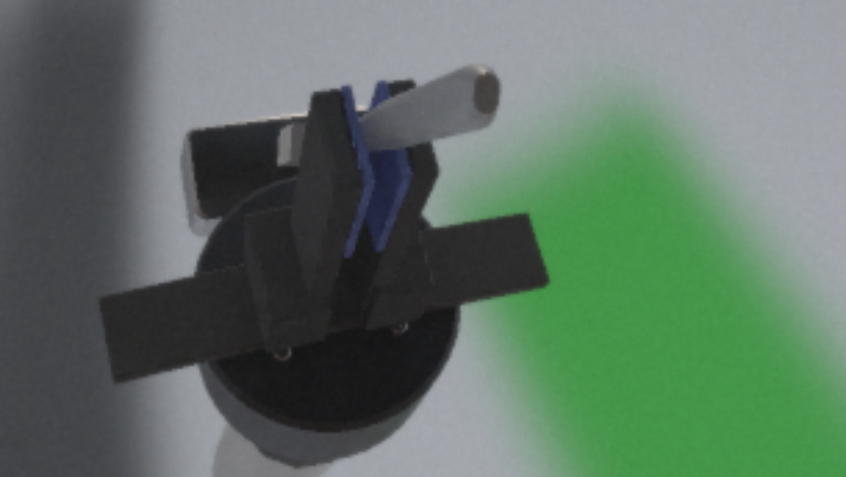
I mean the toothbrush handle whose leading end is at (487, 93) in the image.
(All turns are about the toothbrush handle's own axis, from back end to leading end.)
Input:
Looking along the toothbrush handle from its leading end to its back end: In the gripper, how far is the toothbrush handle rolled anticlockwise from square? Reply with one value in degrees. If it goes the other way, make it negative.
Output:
-12

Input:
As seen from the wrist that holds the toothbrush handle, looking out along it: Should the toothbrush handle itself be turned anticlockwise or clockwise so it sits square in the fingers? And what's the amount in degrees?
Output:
Clockwise, 12 degrees
